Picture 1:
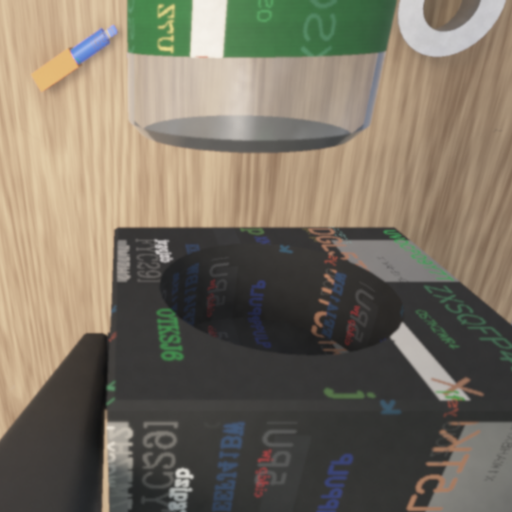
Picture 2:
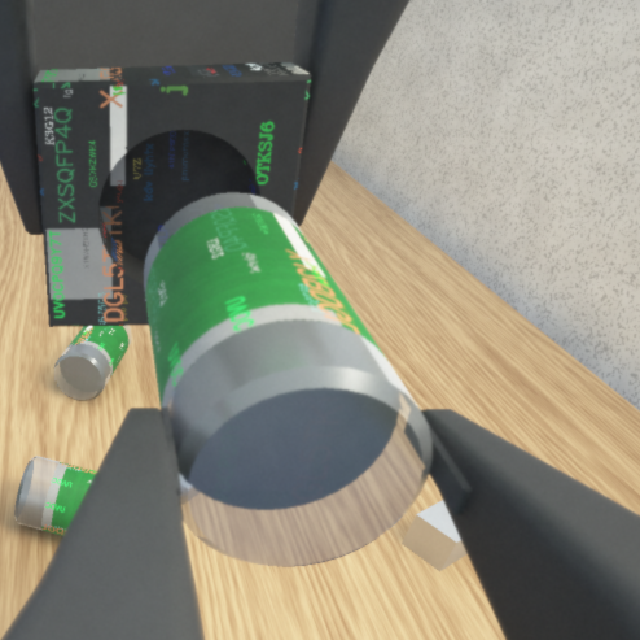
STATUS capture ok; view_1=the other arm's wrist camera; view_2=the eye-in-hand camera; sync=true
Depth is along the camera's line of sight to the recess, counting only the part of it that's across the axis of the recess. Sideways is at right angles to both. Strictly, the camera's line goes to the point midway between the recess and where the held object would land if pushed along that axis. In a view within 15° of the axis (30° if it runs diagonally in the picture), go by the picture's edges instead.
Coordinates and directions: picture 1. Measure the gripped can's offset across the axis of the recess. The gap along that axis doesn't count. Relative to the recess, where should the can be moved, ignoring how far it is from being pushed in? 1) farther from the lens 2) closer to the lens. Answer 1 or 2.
2

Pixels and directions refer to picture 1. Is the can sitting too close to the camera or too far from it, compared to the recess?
Too far

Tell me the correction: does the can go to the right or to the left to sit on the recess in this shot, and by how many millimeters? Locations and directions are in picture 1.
To the right, 9 millimeters

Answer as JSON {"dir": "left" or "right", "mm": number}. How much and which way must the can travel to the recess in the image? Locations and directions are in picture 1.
{"dir": "right", "mm": 9}
